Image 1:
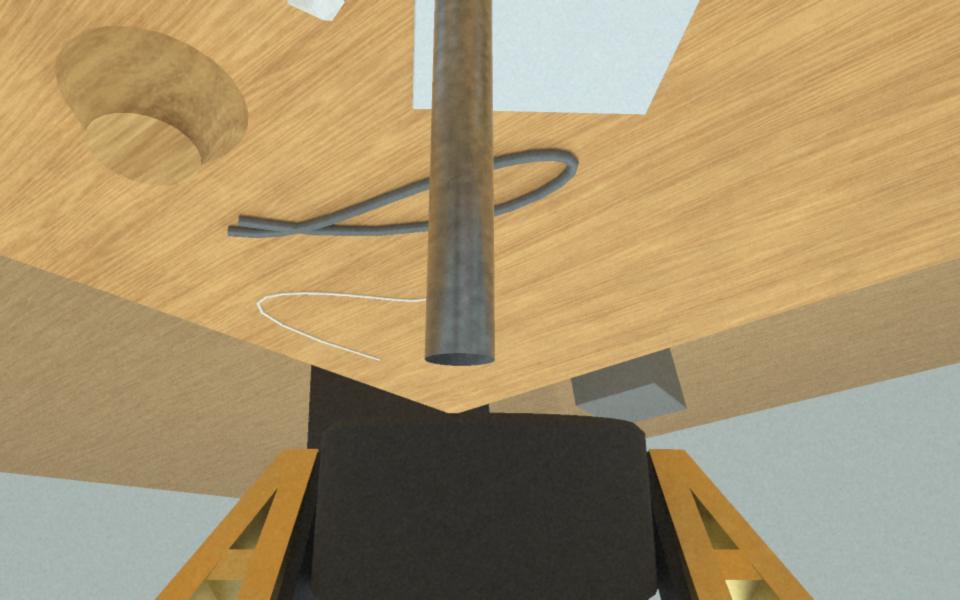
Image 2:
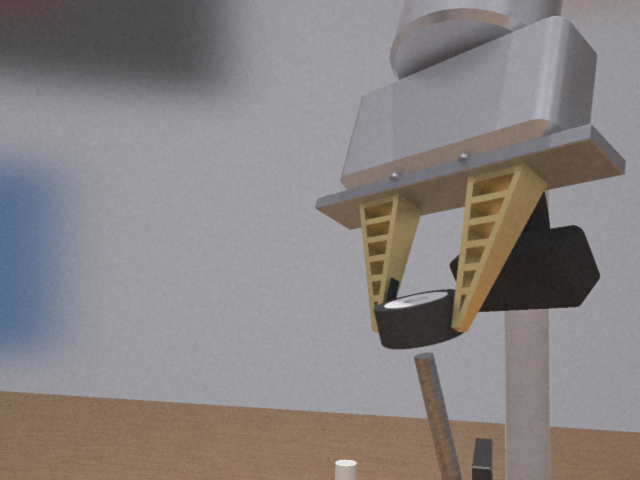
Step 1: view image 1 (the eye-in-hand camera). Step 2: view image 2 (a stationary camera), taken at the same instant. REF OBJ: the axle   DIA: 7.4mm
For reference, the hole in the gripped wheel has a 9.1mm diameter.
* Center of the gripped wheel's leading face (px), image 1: [483, 427]
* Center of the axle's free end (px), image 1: [459, 359]
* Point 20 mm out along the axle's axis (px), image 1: [457, 569]
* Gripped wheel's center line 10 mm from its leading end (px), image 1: [483, 533]
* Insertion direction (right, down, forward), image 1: [0.00, -0.96, 0.28]
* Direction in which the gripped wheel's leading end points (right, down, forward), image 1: [0.00, -0.96, 0.29]
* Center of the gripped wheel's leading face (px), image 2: [424, 337]
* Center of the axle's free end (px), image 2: [423, 355]
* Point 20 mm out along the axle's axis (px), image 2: [411, 302]
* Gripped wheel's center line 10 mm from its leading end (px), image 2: [418, 310]
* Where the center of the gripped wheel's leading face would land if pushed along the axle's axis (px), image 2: [428, 355]
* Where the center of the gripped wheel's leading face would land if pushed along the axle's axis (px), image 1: [483, 360]
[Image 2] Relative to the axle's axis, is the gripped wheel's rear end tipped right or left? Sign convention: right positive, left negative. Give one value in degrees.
0
